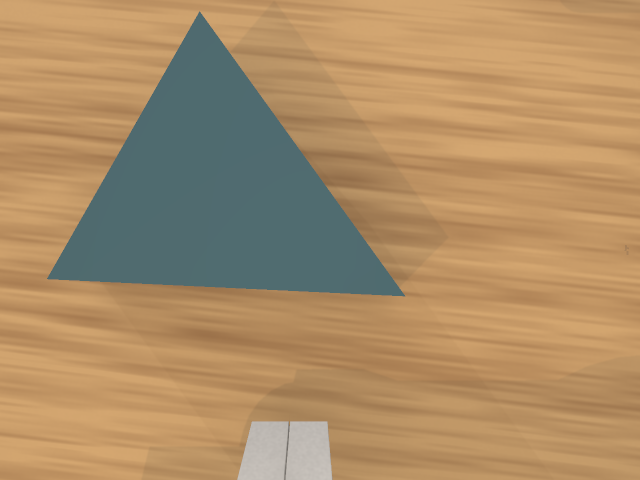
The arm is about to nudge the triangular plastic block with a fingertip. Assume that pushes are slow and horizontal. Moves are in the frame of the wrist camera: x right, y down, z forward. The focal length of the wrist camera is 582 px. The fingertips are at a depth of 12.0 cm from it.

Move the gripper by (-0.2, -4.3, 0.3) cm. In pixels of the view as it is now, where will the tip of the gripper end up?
(283, 242)

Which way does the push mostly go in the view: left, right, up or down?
up

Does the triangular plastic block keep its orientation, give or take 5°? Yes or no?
No
